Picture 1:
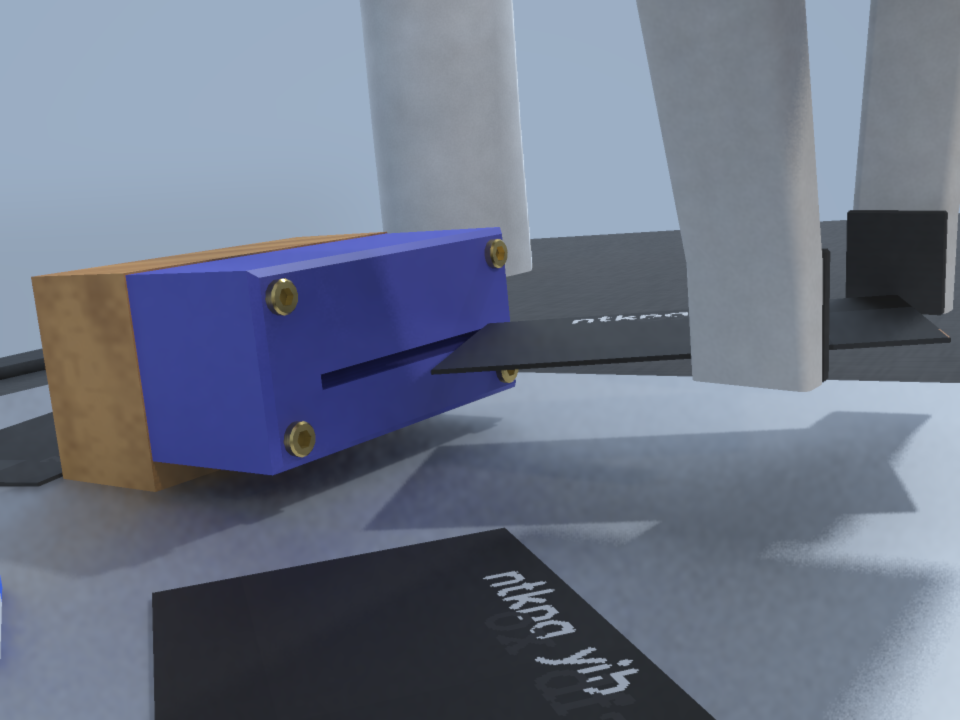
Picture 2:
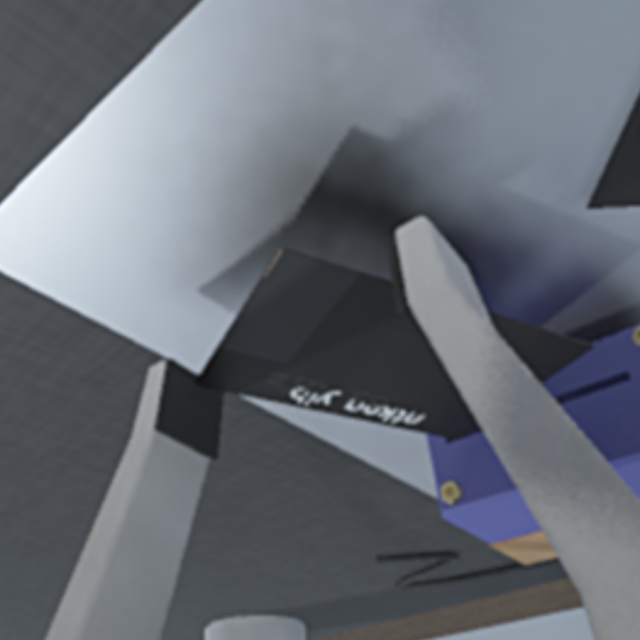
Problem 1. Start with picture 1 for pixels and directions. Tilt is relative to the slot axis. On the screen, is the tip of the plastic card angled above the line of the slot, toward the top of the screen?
No
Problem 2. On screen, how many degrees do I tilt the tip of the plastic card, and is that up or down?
4.9°, up
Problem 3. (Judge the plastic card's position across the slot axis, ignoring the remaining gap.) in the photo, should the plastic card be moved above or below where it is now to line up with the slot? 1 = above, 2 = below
2
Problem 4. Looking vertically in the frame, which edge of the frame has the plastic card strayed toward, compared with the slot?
The top edge
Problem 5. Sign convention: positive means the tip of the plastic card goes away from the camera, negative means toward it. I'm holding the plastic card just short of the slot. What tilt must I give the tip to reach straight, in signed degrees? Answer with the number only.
25.0
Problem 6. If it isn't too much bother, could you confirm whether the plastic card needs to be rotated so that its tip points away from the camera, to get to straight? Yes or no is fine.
Yes
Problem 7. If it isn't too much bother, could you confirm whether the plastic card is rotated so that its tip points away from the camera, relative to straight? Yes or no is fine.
No
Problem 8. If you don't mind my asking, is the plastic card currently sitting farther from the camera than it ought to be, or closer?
closer
